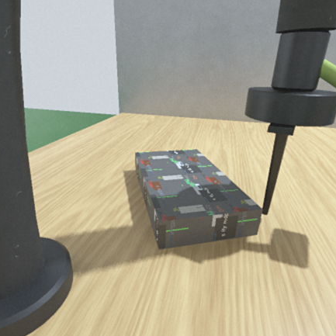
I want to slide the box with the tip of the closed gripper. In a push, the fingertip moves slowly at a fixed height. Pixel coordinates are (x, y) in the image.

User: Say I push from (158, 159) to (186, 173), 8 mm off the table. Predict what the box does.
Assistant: It slides, and turns clockwise by about 10° (seen from above).

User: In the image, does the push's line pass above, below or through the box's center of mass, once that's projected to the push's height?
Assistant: Above it

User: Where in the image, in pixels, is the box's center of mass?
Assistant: (183, 185)

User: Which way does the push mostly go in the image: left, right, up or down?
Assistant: right
